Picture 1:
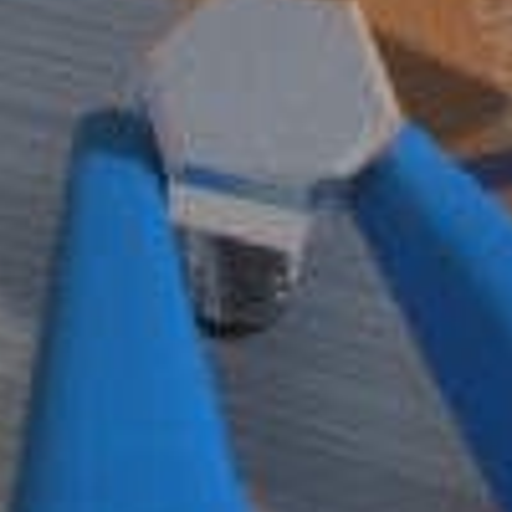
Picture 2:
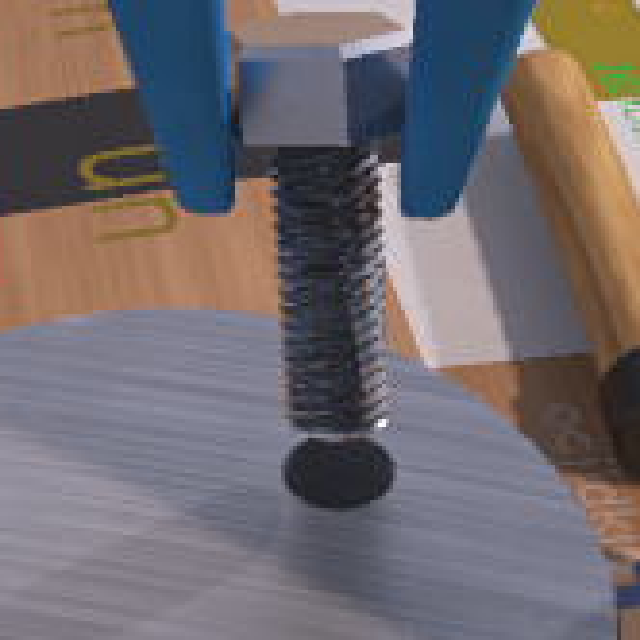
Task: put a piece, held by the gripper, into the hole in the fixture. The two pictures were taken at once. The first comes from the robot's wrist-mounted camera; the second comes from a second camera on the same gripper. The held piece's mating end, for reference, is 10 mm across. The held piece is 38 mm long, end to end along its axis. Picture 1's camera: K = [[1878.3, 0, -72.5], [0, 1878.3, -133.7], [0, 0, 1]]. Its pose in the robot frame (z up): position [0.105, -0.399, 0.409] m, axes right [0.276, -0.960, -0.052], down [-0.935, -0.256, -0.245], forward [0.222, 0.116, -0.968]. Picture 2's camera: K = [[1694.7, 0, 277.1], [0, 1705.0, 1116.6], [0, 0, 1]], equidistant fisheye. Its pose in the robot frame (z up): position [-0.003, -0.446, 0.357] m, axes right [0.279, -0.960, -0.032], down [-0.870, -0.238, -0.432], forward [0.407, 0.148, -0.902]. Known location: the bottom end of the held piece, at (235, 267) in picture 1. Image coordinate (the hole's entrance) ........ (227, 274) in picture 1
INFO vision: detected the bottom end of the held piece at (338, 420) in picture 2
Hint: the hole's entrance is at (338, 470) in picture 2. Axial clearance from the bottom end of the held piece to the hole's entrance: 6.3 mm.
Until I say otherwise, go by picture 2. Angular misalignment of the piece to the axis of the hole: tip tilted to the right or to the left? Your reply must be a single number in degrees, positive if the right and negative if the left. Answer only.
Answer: 2.5
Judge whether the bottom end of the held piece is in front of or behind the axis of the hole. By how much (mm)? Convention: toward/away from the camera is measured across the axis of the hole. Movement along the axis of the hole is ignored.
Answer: behind, 0.3 mm
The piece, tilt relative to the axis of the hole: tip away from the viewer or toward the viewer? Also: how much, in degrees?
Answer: toward, 15.7 deg
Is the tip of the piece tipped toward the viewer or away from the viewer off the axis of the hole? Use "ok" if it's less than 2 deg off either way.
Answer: toward
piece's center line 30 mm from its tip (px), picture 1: (258, 129)
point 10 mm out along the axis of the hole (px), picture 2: (338, 392)
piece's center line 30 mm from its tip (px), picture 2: (320, 117)
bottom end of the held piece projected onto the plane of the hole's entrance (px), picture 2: (339, 468)
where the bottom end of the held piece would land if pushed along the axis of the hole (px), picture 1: (227, 270)
